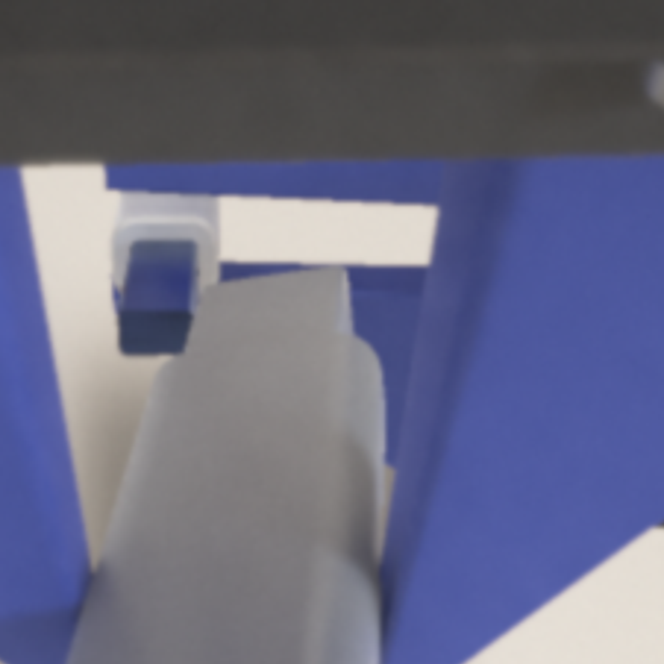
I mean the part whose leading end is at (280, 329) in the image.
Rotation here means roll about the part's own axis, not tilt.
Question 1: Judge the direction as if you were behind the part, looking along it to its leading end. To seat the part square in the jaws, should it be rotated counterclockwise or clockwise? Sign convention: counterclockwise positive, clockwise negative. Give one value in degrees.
-10

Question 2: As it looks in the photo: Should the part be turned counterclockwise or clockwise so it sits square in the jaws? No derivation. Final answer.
clockwise

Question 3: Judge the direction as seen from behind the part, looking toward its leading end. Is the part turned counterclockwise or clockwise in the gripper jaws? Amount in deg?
10° counterclockwise

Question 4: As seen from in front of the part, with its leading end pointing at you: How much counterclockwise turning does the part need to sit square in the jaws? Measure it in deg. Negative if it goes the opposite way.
10
